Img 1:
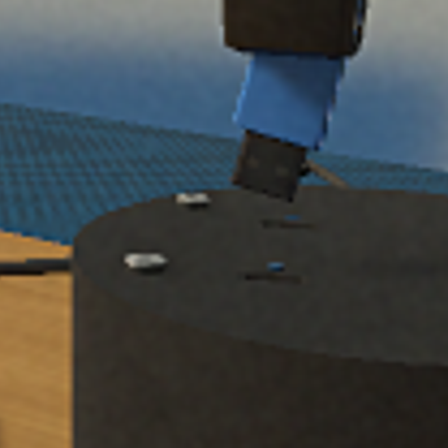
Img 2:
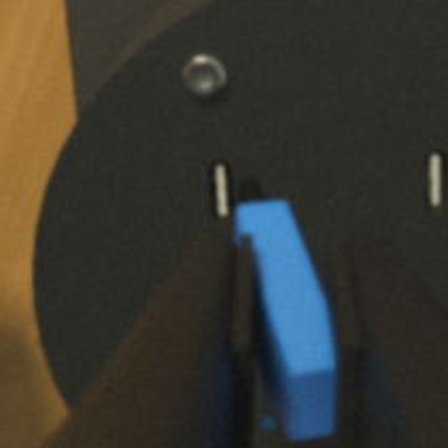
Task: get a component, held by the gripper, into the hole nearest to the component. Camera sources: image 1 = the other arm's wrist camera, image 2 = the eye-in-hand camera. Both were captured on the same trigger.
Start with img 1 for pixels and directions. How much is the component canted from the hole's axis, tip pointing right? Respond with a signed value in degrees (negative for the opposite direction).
-13
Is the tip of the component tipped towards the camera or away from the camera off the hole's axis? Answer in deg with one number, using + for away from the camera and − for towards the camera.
-11
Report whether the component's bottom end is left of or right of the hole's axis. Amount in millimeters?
2.1 mm left
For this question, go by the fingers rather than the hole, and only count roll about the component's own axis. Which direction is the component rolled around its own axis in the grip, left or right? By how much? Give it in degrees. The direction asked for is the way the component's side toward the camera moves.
1° left
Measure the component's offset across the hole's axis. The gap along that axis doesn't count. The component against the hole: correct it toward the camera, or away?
toward the camera
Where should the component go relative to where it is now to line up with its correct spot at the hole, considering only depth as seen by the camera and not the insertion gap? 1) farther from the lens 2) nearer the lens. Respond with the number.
2
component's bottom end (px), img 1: [261, 193]
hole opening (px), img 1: [273, 277]
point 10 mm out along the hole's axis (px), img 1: [277, 198]
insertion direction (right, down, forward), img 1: [-0.06, 0.95, 0.30]
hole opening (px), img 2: [221, 193]
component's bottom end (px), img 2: [248, 205]
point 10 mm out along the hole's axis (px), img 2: [216, 226]
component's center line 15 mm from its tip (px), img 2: [276, 290]
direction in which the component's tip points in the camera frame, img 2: [-0.21, -0.40, 0.89]
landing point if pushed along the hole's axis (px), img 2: [250, 174]
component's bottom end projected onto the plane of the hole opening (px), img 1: [257, 267]
